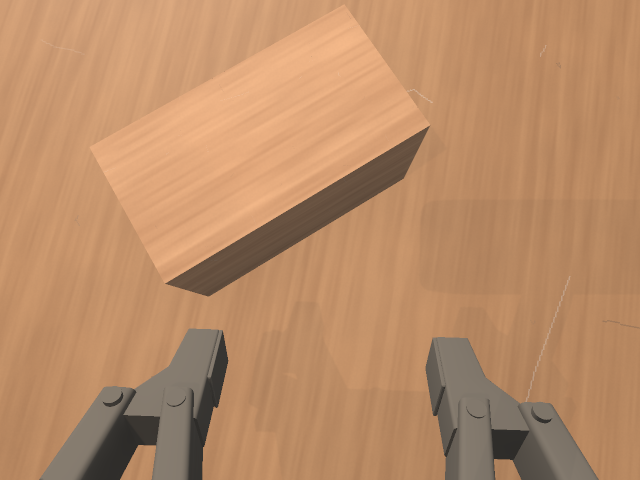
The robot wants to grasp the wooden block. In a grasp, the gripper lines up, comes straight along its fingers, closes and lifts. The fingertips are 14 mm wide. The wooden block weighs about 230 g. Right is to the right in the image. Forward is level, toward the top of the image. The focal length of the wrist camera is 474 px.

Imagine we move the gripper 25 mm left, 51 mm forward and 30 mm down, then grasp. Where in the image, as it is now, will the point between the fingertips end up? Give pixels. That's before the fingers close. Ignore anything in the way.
(258, 201)

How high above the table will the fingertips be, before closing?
56 mm

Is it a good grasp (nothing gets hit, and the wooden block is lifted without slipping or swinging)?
No
